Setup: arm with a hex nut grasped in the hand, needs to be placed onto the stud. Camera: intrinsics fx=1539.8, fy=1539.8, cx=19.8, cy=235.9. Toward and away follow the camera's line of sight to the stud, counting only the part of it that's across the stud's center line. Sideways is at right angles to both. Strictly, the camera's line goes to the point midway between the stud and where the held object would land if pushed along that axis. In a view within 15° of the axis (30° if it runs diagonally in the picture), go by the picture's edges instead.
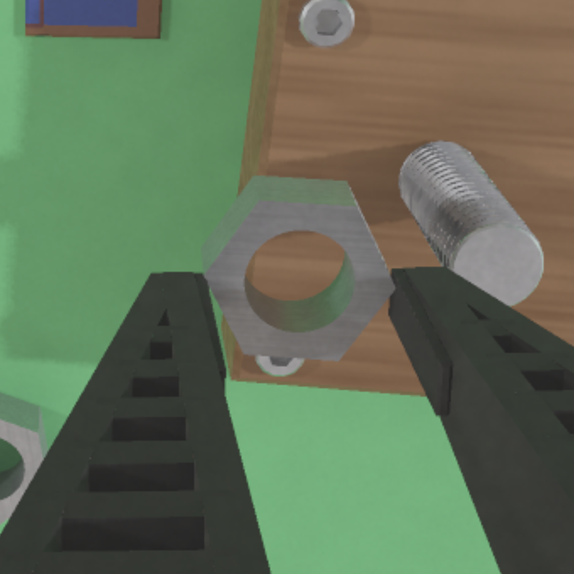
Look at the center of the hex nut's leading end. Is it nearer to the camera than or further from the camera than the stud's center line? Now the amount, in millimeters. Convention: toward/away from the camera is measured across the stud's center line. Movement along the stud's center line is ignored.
13.0 mm nearer

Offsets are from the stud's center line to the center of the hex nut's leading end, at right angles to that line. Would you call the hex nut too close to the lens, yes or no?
Yes

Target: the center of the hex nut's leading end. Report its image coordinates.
(291, 252)

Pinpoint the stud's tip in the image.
(497, 268)

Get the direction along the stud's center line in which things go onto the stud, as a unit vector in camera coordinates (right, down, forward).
[0.05, -0.35, 0.94]

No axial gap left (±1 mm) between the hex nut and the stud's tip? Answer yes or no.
no

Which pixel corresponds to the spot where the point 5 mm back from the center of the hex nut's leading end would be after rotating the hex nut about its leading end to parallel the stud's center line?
(297, 270)

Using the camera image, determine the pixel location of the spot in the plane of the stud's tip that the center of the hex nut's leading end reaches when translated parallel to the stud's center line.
(287, 239)
